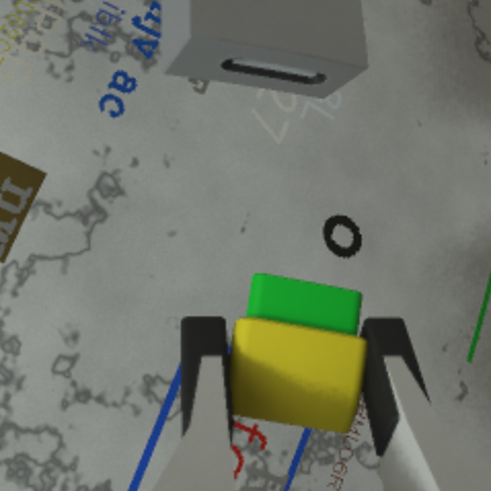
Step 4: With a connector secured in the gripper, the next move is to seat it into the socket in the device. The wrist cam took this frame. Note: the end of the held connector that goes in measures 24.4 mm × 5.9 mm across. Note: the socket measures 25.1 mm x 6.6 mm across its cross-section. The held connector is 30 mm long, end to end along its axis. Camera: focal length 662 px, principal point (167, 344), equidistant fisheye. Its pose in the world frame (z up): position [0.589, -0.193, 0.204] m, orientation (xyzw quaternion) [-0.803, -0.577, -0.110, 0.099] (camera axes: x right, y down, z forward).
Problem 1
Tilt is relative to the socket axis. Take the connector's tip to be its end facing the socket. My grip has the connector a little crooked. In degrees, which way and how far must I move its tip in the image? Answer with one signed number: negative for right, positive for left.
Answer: 9.0°

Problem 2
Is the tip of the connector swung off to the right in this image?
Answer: Yes.

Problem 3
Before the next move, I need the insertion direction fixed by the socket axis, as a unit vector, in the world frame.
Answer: [-0.95, 0.32, 0.00]

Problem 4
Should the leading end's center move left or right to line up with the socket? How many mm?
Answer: Left, 5.3 mm

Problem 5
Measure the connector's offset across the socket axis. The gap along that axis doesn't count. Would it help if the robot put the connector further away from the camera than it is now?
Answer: No

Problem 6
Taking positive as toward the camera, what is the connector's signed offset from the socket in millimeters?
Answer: -7.7 mm

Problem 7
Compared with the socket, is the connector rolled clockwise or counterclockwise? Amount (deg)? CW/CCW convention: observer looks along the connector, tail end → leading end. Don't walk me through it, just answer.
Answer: Counterclockwise, 16.9 degrees

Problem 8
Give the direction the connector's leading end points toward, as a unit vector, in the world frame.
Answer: [-0.87, 0.49, -0.01]

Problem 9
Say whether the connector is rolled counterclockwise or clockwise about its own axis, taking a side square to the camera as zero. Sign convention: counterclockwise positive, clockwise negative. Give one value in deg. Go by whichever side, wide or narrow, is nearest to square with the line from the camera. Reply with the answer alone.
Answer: -10.7

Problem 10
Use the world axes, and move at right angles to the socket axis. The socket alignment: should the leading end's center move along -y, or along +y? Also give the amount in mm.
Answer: -y, 7.8 mm

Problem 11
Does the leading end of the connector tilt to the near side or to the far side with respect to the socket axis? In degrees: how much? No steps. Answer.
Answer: Far side, 5.4 degrees

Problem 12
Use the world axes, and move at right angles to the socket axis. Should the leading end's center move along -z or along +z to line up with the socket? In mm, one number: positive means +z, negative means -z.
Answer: 4.4
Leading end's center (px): (308, 284)
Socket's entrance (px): (275, 71)
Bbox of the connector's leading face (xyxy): [251, 271, 365, 296]
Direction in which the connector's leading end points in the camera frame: [0.17, -0.98, 0.09]
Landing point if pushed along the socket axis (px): (299, 85)
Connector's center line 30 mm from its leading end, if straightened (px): (308, 424)
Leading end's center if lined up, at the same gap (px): (283, 280)
